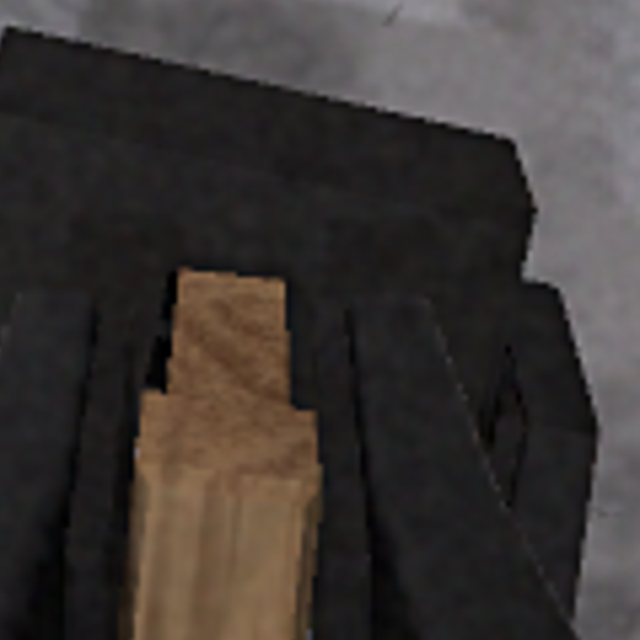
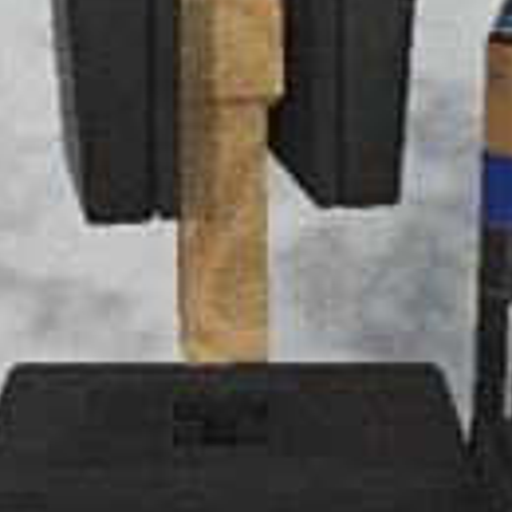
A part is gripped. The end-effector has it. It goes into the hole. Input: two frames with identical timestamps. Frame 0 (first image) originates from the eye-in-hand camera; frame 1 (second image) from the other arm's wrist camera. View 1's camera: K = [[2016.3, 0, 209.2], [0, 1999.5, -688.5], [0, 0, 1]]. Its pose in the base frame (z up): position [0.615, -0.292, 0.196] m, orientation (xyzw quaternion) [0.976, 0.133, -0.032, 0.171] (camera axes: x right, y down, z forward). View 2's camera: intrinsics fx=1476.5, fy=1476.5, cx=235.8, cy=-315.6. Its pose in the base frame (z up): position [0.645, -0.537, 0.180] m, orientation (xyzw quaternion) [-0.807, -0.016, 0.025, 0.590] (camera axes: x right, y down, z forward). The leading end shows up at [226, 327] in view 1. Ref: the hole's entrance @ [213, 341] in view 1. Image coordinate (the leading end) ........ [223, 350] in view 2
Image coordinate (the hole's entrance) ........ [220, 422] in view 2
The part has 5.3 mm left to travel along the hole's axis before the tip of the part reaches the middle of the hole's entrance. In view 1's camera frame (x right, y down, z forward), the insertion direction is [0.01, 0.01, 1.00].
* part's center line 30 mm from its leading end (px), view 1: [220, 529]
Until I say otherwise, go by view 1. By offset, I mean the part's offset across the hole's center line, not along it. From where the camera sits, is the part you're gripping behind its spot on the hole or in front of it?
In front
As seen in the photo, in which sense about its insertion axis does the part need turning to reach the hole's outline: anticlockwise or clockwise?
clockwise
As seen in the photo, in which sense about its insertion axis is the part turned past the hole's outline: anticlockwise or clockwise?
anticlockwise
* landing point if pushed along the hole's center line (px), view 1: [227, 295]
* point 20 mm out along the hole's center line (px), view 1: [210, 480]
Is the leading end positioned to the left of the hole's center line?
no
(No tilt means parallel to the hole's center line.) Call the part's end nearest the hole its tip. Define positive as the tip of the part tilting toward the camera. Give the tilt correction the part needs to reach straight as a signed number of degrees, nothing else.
3.5
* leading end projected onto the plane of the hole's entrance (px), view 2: [223, 405]
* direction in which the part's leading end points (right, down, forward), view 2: [0.02, 0.99, -0.11]
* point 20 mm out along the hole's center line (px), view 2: [220, 209]
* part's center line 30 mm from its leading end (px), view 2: [217, 39]
